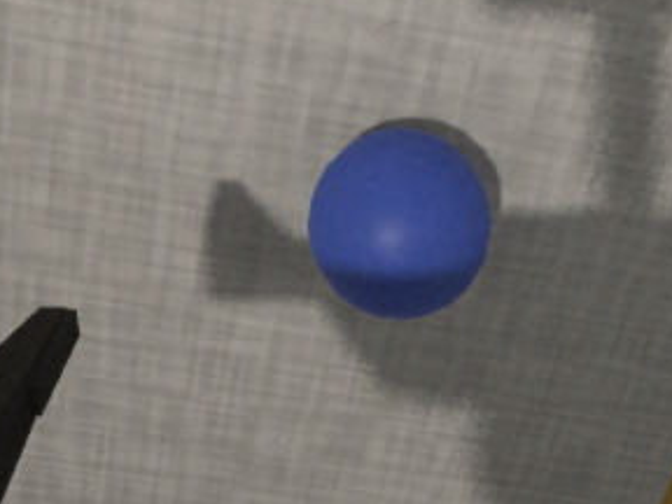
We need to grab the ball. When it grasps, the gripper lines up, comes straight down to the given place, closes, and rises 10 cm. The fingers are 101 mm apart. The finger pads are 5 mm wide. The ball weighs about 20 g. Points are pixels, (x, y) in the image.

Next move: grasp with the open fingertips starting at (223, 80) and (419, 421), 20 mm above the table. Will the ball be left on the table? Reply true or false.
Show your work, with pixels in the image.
Way in: clear.
The fingers overlap it by 11 mm from their tips.
They only catch its edge, so the first finger pushes it aside.
Answer: true
